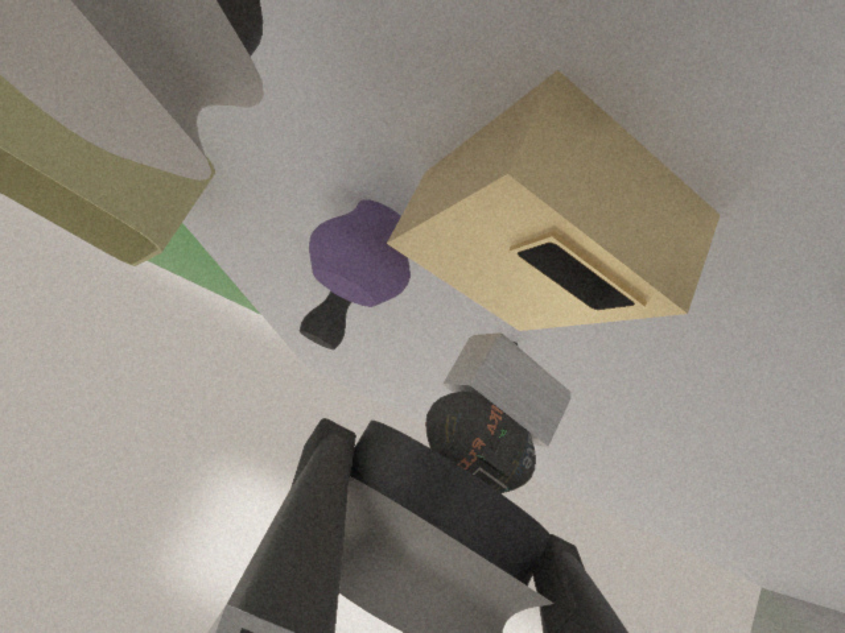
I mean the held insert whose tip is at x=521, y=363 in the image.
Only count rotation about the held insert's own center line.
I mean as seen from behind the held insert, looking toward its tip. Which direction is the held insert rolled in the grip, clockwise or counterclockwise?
Clockwise
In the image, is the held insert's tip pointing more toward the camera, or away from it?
Away
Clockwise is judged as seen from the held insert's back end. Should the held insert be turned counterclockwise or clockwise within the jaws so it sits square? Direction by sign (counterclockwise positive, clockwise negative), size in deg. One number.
10.4
